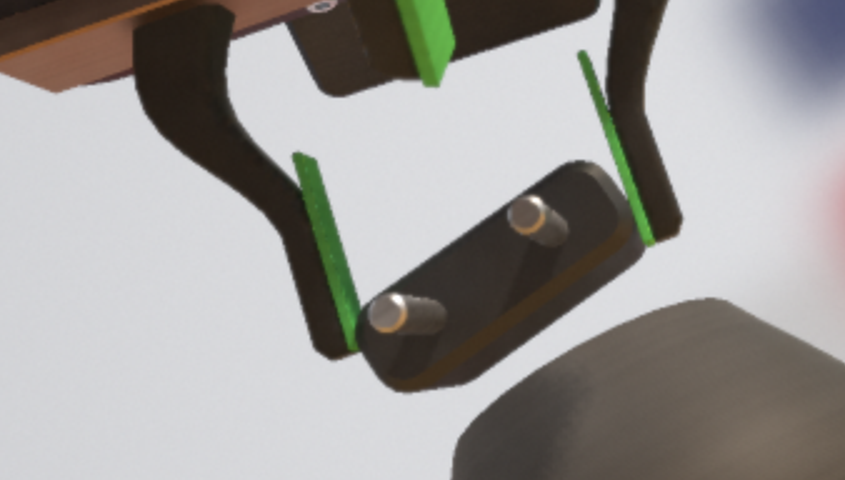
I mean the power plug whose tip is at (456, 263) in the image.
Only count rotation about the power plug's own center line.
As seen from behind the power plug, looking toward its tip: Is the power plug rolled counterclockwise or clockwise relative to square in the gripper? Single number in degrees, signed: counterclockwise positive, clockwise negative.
-16

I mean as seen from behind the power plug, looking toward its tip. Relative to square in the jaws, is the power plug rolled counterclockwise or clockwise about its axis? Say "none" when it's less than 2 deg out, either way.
Clockwise

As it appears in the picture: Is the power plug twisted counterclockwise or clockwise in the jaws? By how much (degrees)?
16 deg counterclockwise
